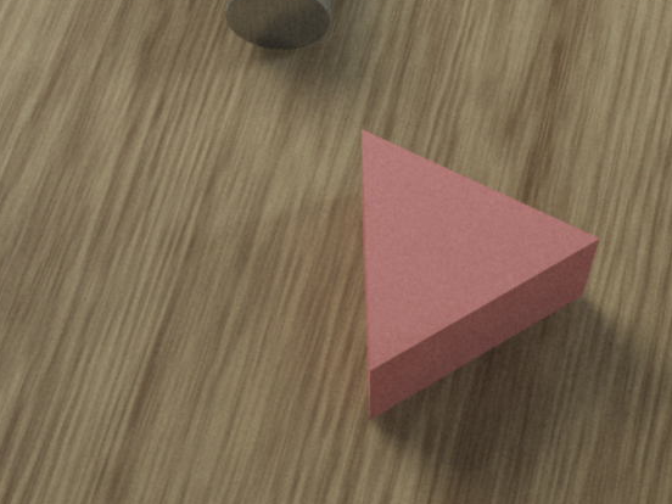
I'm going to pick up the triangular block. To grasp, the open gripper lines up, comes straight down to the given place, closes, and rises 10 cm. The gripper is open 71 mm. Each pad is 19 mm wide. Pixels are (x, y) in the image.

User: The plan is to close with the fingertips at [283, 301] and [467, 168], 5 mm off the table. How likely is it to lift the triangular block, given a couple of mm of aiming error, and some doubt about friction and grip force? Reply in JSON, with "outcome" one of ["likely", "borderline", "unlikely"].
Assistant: {"outcome": "borderline"}
